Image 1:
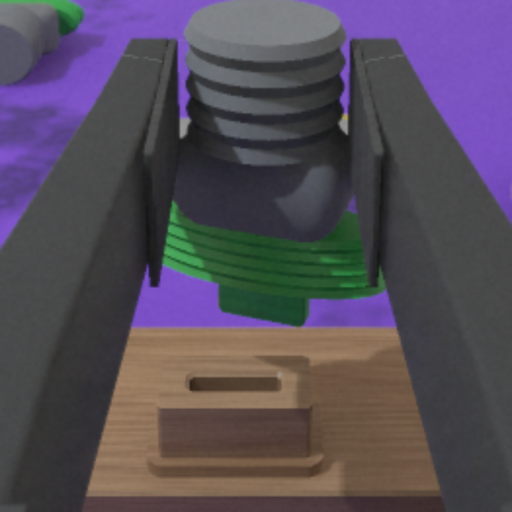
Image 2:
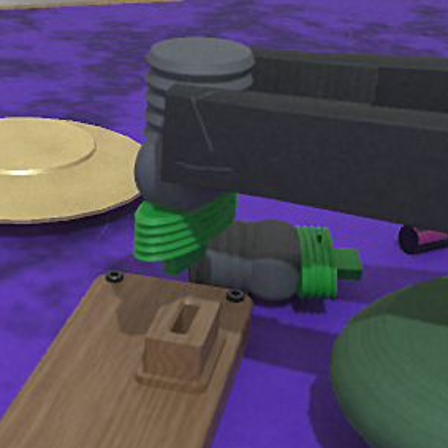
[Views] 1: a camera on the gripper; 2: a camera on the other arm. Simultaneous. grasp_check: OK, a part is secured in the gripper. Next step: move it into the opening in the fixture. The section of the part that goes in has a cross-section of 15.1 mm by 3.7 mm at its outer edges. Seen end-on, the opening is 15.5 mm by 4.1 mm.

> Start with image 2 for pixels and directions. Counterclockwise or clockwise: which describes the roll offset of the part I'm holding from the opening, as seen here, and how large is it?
Clockwise, 18°.

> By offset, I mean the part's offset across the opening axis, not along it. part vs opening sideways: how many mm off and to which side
1 mm, left

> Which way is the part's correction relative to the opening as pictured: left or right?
Right

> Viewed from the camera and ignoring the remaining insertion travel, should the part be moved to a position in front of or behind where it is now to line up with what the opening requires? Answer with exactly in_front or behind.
in_front

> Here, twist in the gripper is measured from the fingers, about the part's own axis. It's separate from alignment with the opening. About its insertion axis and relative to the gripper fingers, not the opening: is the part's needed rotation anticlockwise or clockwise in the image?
anticlockwise

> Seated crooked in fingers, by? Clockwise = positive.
+18°

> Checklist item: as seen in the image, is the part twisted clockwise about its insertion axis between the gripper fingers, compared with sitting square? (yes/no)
Yes
